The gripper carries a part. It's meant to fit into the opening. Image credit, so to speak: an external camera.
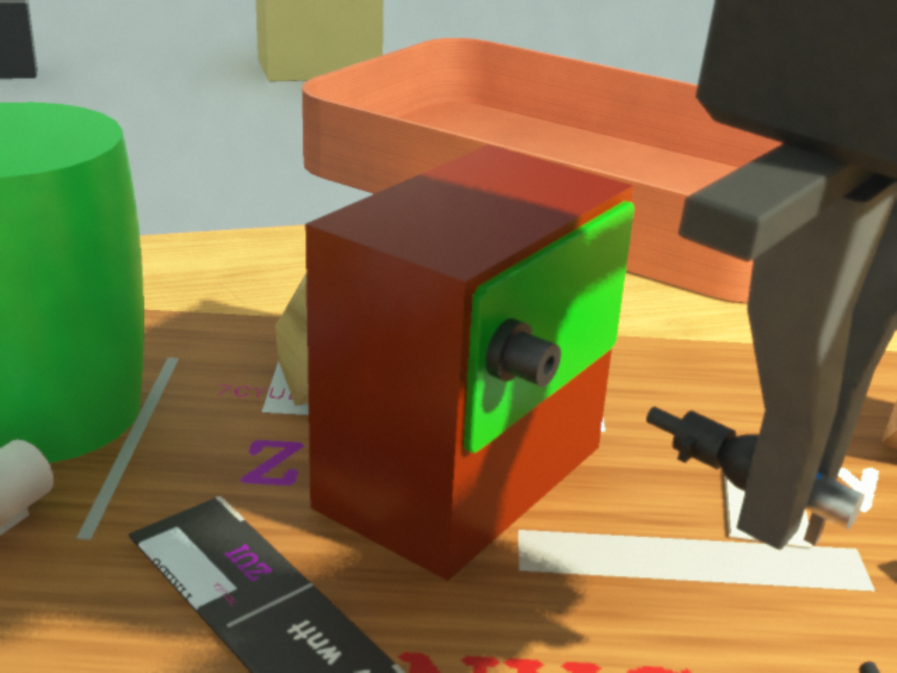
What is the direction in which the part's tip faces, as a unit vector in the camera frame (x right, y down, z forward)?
[-0.78, -0.38, 0.51]

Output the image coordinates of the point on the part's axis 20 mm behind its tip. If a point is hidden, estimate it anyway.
[735, 454]

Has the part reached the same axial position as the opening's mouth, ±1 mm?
No

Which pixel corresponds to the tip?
[650, 414]

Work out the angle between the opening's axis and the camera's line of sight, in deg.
65

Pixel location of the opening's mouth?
[549, 365]

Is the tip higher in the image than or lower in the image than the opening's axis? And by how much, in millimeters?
2 mm lower

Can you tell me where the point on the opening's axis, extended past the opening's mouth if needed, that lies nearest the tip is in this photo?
[649, 404]

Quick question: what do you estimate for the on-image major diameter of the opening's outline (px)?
20

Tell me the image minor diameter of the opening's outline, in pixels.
8

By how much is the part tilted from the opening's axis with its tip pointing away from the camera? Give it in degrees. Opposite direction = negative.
0

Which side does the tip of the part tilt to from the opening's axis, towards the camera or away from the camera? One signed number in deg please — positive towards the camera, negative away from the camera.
0

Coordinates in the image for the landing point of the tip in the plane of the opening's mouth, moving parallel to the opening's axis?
[551, 375]

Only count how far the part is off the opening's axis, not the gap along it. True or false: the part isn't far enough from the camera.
False

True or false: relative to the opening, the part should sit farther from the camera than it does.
False

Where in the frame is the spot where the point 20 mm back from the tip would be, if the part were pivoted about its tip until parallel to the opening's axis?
[738, 448]

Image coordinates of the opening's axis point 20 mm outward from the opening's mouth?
[629, 396]

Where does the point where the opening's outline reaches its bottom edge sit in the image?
[545, 374]

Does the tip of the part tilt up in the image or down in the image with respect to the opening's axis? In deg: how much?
4° up

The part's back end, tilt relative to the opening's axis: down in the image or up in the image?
Down

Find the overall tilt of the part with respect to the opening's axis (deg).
4
